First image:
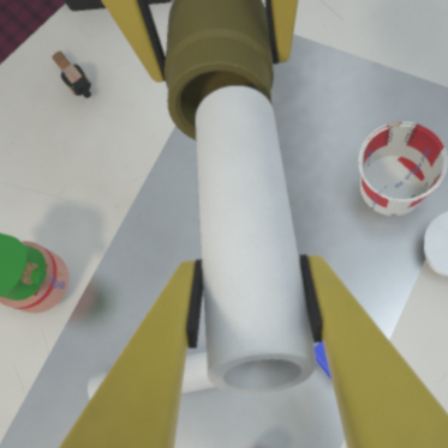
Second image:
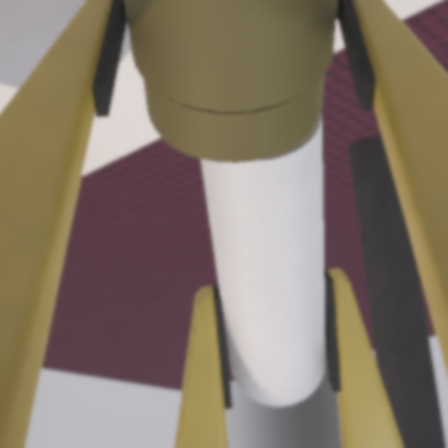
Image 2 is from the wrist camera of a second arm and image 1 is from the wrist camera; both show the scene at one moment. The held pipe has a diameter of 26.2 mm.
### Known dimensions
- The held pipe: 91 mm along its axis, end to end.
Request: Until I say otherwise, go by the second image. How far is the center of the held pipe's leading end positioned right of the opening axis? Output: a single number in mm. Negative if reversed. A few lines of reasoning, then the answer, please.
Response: Tip at (258, 115), opening at (234, 98)
Gap along the axis ≈ 5.7 mm
Pushed straight in, it lands at (258, 95)
Its miss has a component of 24.2 px right
Scale that way ≈ 4.92 px/mm
Offset = 24.2 / 4.92 = 4.9 mm
Final answer: 4.9
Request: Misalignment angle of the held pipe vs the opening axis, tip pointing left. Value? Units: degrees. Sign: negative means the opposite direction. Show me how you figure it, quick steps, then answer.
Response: Tip at (258, 115)
50 mm back along its center line: (270, 266)
If it were straight, that would be at (258, 260)
The difference has a component of 11.7 px right
At about 4.04 px/mm, that's 11.7 / 4.04 = 2.9 mm
Its tail end leans asin(2.9 / 50) = 3° that way, so its tip points left
Final answer: 3
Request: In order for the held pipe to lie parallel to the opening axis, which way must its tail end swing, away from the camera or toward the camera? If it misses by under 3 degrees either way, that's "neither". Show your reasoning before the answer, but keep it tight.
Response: Tip at (258, 115)
50 mm back along its center line: (270, 266)
If it were straight, that would be at (258, 260)
The difference has a component of 6.7 px toward the camera
At about 3.48 px/mm, that's 6.7 / 3.48 = 1.9 mm
Its tail end leans asin(1.9 / 50) = 2° that way, so its tip points away from the camera
Final answer: neither
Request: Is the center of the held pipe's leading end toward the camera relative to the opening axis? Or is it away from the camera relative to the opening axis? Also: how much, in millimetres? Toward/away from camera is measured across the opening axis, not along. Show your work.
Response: The second image: tip at (258, 115), opening at (234, 98)
The first image: tip at (235, 119), opening at (219, 108)
Let g be the gap along the axis, d the offset away from the second image's camera, and s the offset to the right in the second image
s ≈ 4.9 mm
In the second image it looks 3.6 mm out along the axis: 0.73 g - 0.68 d + 0.02 s = 3.6
In the first image it looks 3.7 mm out along the axis: 0.66 g + 0.74 d - 0.17 s = 3.7
Solving: g = 5.7 mm, d = 1.0 mm
Final answer: 1.0 mm away
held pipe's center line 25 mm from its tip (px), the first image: (240, 173)
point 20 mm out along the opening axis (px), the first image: (220, 151)
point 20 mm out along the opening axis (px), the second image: (236, 165)
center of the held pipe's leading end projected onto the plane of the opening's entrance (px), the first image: (234, 108)
